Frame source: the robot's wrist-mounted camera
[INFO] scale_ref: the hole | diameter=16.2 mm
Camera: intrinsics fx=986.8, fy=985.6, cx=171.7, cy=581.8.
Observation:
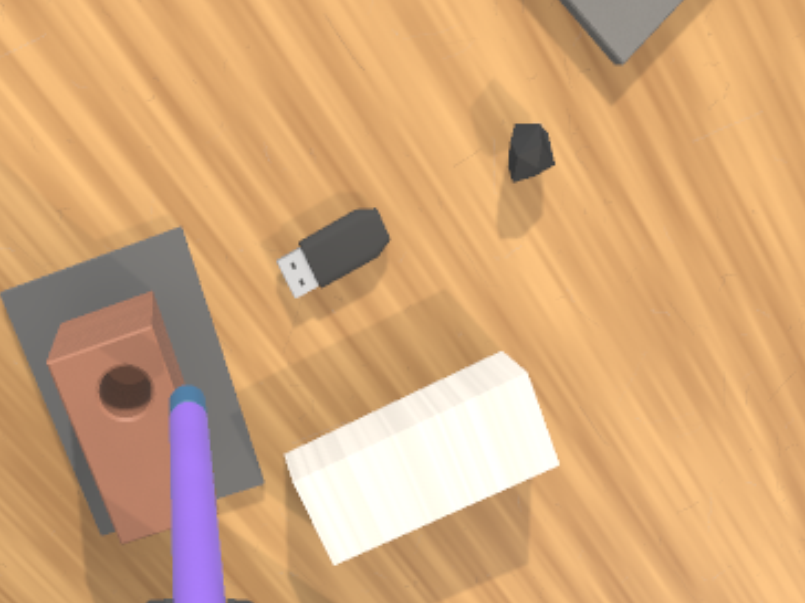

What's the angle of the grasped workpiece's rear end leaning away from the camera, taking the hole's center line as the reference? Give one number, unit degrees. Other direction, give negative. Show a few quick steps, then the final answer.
Leading end at [187, 401]
50 mm back along its center line: [191, 479]
If it were straight, that would be at [192, 462]
The difference has a component of 17.1 px further from the camera
At about 3.74 px/mm, that's 17.1 / 3.74 = 4.6 mm
Its rear end leans asin(4.6 / 50) = 5° that way, so its leading end points nearer to the camera
Answer: 5
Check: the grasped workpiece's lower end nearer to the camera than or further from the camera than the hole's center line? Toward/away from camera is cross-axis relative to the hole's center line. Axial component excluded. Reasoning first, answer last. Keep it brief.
Leading end at [187, 401], hole at [125, 393]
Gap along the axis ≈ 10.4 mm
Pushed straight in, it lands at [186, 390]
Its miss has a component of 3.7 px nearer to the camera
Scale that way ≈ 3.21 px/mm
Offset = 3.7 / 3.21 = 1.2 mm
Answer: Nearer
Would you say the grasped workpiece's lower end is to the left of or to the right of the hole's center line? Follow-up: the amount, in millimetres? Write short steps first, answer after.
Leading end at [187, 401], hole at [125, 393]
Gap along the axis ≈ 10.4 mm
Pushed straight in, it lands at [186, 390]
Its miss has a component of 61.1 px to the right
Scale that way ≈ 3.3 px/mm
Offset = 61.1 / 3.3 = 18.5 mm
Answer: 18.5 mm right
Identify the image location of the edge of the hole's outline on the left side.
[98, 393]
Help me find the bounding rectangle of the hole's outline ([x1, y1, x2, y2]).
[98, 367, 151, 418]
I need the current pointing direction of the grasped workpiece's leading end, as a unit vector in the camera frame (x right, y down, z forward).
[-0.01, -0.55, 0.84]
